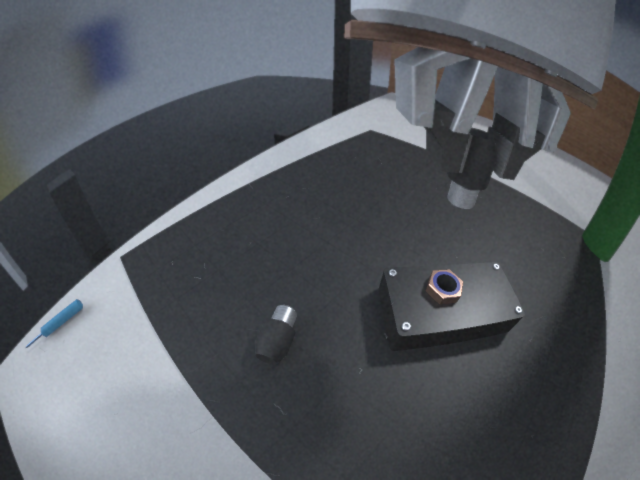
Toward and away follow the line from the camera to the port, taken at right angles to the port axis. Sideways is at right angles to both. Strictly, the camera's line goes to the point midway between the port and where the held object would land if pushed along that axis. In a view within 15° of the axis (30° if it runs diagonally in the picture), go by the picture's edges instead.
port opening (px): x=446, y=282
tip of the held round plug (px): x=459, y=203
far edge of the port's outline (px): x=450, y=275
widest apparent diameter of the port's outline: 22 px
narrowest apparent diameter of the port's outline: 16 px
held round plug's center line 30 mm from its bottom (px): x=476, y=145
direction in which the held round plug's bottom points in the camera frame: [0.03, 0.73, 0.68]
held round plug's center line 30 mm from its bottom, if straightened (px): x=478, y=146
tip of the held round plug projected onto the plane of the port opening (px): x=426, y=283
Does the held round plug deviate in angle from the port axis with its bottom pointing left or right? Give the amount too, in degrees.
right, 2°
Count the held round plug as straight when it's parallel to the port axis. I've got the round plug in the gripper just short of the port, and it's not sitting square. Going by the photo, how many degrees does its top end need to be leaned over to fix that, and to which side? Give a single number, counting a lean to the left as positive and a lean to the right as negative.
-2°
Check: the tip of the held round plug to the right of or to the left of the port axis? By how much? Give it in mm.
left, 11.7 mm
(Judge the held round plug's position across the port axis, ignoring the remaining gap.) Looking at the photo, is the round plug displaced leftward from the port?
Yes
